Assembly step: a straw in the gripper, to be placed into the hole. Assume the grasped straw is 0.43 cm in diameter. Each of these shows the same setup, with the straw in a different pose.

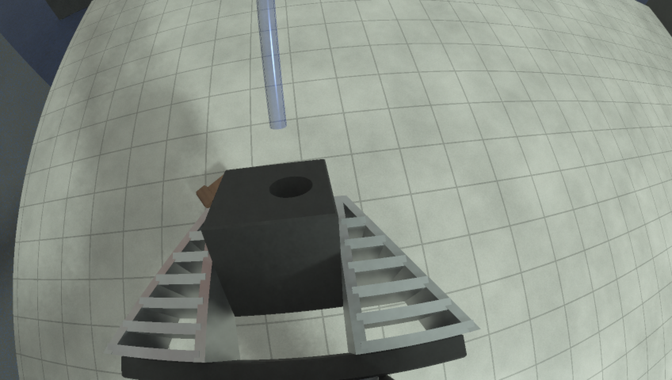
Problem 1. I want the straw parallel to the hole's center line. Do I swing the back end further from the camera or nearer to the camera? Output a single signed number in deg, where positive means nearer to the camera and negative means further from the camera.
0

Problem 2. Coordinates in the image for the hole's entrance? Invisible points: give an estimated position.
(290, 186)

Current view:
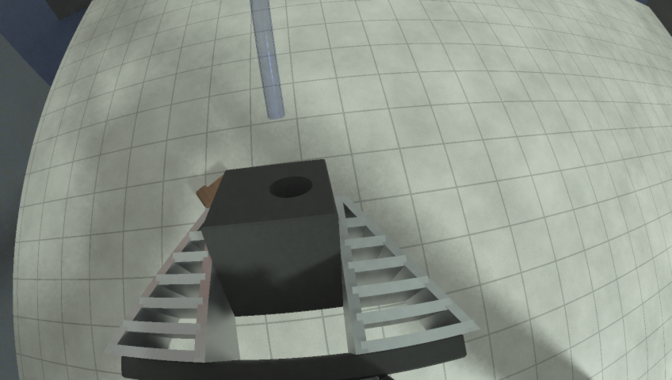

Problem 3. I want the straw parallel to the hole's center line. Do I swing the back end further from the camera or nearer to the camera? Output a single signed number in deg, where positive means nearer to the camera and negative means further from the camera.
-1

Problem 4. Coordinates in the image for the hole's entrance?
(290, 186)

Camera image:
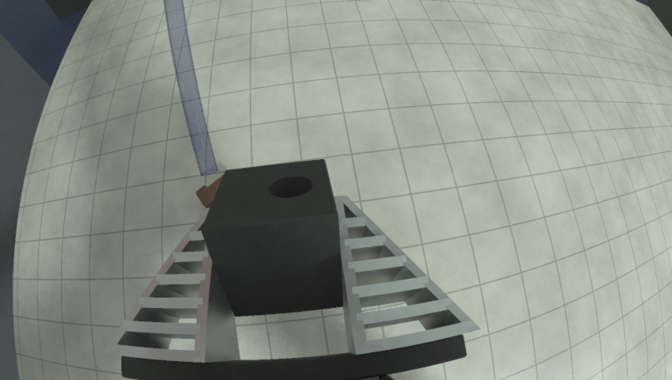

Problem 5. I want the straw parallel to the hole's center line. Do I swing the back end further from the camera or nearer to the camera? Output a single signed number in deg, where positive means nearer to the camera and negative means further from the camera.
8

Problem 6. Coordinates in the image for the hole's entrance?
(290, 186)

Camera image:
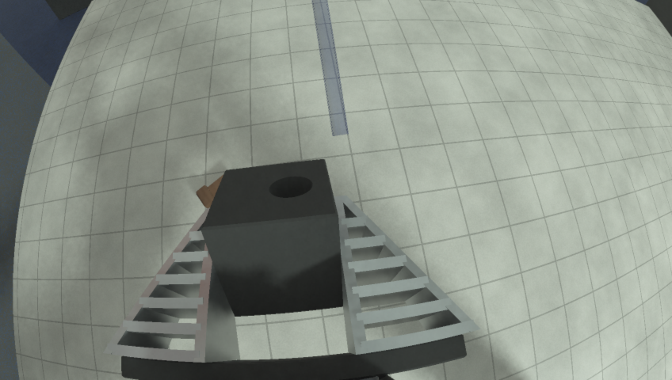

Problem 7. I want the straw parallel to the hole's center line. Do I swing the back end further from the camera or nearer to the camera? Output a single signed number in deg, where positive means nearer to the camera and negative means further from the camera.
20

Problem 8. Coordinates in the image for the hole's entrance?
(290, 186)

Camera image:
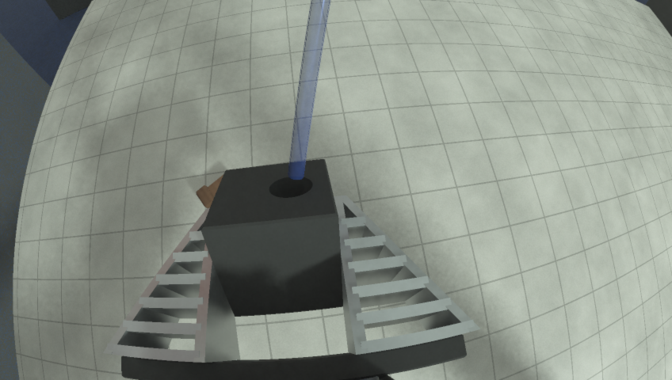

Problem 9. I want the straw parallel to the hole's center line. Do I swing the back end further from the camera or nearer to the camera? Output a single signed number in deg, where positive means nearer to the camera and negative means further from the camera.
-6

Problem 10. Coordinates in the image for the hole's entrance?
(290, 186)
